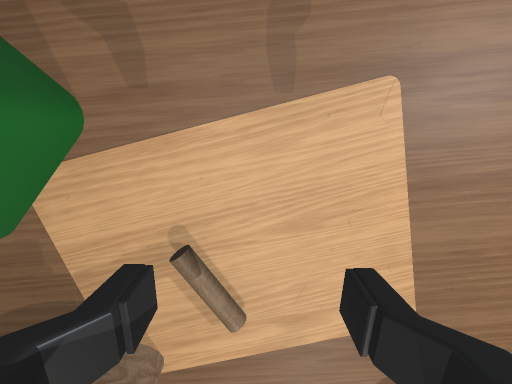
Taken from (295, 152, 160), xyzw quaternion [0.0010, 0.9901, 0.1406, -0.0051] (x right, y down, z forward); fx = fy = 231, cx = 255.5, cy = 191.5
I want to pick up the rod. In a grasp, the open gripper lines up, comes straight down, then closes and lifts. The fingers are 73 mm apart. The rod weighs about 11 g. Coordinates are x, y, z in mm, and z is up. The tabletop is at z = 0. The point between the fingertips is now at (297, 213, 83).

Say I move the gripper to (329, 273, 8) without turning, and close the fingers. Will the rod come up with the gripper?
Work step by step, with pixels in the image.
Open fingertips: (163, 286) and (257, 288)
Their height above the table: 8 mm
Way in: clear.
The fingers overlap it by 10 mm from their tips.
Width at the pads: 32 mm
Once gripped, the pads press on it head-on.
Weight: about 11 g
Center of mass: (209, 289), 1 mm horizontally from the middle of where it's gripped
The pads can hold that.
Answer: Yes.

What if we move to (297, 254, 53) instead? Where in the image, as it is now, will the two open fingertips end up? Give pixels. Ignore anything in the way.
(186, 311) and (314, 313)

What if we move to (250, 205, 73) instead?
(274, 253) and (443, 257)

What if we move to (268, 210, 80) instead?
(230, 274) and (410, 277)

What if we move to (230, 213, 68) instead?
(317, 262) and (474, 265)

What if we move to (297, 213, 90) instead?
(147, 300) and (349, 303)
